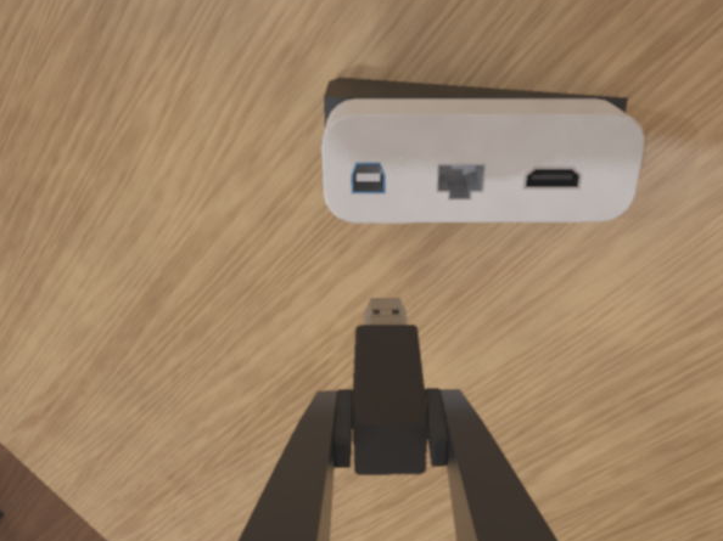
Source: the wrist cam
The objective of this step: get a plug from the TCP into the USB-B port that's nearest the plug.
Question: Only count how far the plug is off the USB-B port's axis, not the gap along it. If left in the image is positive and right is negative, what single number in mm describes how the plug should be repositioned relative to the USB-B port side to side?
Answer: +3.6 mm
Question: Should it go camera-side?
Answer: Yes.
